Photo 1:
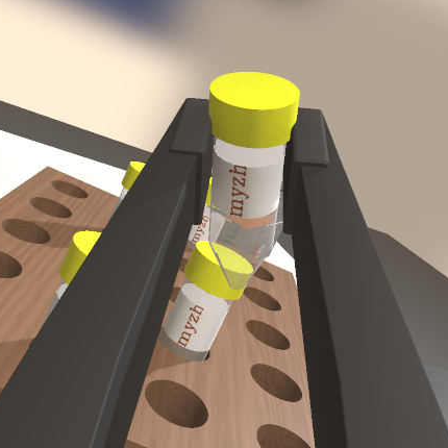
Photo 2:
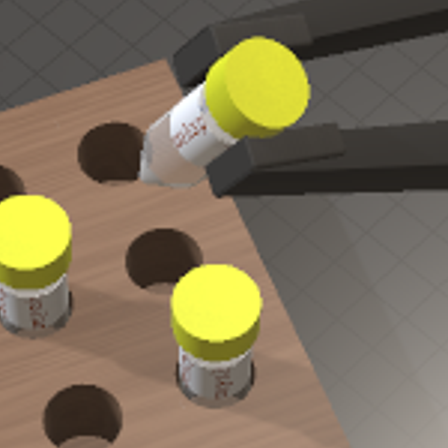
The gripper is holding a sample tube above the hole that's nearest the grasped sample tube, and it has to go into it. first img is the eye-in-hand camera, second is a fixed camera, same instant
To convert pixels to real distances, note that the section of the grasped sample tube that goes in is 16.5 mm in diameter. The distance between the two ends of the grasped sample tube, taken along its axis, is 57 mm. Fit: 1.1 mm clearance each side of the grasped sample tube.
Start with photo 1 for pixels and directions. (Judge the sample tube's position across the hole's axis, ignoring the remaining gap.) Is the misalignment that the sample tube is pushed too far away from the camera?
Yes

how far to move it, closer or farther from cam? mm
closer, 3.3 mm

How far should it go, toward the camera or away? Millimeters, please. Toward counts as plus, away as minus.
+3.3 mm

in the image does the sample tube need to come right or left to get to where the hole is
left

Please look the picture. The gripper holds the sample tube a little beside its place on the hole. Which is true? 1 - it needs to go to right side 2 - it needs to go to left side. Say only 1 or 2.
2

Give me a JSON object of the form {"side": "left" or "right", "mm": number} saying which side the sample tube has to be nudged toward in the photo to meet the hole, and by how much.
{"side": "left", "mm": 0.8}

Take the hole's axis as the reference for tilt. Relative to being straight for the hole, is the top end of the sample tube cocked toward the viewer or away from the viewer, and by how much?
Toward the viewer, 25°

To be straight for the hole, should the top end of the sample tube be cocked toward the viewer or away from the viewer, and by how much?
Away from the viewer, 25°

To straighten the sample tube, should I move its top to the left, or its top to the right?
Top to the right
